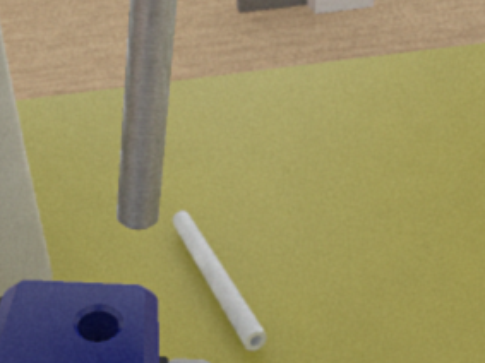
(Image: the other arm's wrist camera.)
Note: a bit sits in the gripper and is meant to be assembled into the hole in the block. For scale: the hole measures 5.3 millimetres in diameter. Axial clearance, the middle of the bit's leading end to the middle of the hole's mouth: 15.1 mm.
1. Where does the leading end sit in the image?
(137, 220)
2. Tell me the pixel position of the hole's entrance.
(98, 322)
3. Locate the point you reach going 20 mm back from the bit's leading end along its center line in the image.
(149, 60)
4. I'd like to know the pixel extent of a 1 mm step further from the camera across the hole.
5.9
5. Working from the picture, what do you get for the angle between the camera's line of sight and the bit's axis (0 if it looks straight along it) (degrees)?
58°
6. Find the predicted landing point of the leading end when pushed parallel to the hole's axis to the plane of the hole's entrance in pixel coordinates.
(130, 321)
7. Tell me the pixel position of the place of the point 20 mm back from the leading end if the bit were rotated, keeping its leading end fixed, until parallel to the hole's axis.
(147, 62)
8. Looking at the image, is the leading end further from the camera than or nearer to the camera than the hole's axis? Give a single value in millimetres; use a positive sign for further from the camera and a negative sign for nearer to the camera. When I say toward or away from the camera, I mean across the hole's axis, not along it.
0.3
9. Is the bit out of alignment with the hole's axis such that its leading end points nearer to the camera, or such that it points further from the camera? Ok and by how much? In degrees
nearer, 3°
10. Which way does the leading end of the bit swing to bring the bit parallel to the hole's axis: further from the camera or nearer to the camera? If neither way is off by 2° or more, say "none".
further
